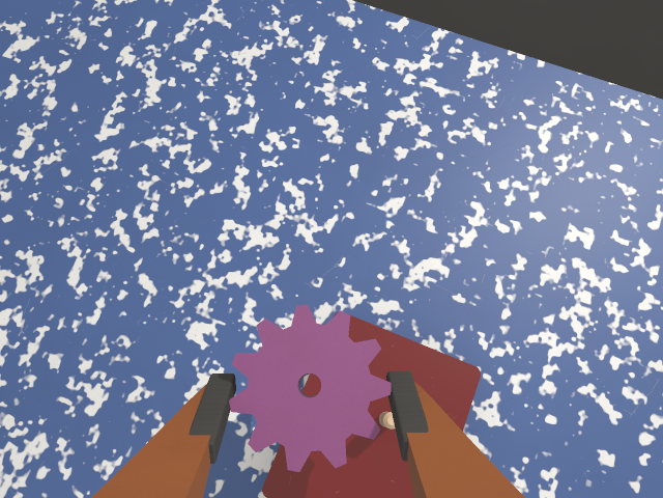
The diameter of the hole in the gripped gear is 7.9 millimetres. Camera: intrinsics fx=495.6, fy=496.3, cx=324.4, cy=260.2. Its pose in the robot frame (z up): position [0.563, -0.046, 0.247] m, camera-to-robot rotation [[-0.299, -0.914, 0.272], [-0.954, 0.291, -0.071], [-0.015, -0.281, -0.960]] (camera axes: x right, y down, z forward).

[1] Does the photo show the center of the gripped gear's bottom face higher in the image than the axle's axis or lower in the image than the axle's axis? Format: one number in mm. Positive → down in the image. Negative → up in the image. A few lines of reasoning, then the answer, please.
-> Leading end at [310, 385], axle at [391, 420]
Gap along the axis ≈ 23.3 mm
Pushed straight on, it lands at [313, 387]
Its miss has a component of 33.3 px up in the image
Scale that way ≈ 2.55 px/mm
Offset = 33.3 / 2.55 = 13.1 mm
Answer: -13.1

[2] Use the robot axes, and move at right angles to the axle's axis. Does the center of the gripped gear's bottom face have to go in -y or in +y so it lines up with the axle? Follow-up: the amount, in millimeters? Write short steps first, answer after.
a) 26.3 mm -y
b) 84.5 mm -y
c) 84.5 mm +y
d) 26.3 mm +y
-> Move right ≈ 31.8 mm, along [-0.30, -0.95, 0.00]
Move down in the image ≈ 13.0 mm, along [-0.95, 0.30, 0.00]
y: 31.8 × -0.95 + 13.0 × 0.3 = -26.3 mm
Answer: a

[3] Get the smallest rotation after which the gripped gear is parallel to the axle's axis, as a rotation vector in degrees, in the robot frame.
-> [0, 3, 0]

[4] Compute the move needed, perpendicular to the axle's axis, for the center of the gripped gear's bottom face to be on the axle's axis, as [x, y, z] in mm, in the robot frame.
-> [-22.0, -26.5, 0.0]

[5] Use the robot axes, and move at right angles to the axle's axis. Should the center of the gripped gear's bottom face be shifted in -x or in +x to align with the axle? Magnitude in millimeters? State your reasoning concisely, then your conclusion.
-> Move right ≈ 31.8 mm, along [-0.30, -0.95, 0.00]
Move down in the image ≈ 13.0 mm, along [-0.95, 0.30, 0.00]
x: 31.8 × -0.3 + 13.0 × -0.95 = -21.9 mm
Answer: 21.9 mm -x

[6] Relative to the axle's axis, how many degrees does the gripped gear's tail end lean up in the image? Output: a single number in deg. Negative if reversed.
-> -3

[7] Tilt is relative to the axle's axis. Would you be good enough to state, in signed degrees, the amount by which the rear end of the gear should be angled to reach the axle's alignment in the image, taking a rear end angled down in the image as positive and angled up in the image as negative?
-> -3°
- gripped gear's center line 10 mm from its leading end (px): [310, 385]
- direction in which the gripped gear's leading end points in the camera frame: [0.00, 0.24, 0.97]
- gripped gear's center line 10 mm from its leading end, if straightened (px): [309, 383]
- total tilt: 3°
